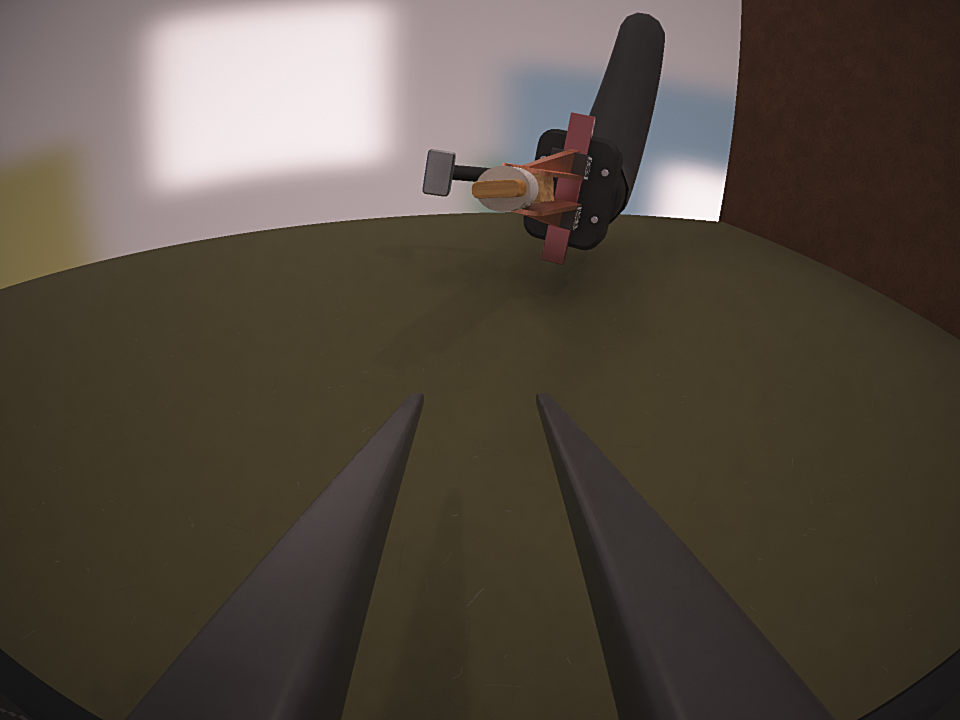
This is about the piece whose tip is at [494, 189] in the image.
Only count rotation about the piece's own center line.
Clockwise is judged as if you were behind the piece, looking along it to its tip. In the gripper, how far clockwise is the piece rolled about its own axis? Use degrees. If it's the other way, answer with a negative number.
13
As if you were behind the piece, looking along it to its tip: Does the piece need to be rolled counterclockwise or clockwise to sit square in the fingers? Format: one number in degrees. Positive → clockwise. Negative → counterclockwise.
-13
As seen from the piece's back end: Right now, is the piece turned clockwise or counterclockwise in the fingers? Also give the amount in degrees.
13° clockwise
